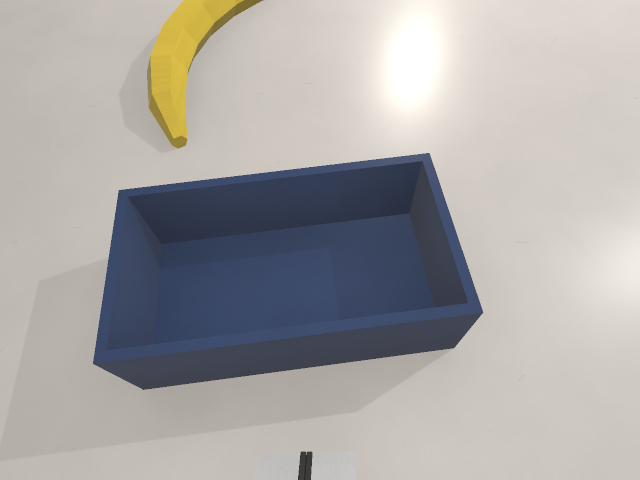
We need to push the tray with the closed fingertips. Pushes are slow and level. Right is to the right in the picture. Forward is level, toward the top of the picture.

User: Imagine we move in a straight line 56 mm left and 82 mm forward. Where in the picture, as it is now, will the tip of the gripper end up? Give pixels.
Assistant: [180, 253]

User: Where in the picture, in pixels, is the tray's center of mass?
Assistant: [289, 275]

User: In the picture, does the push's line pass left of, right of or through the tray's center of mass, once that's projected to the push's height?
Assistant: Left of it

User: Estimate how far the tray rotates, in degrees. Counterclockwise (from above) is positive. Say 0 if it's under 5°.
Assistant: -38
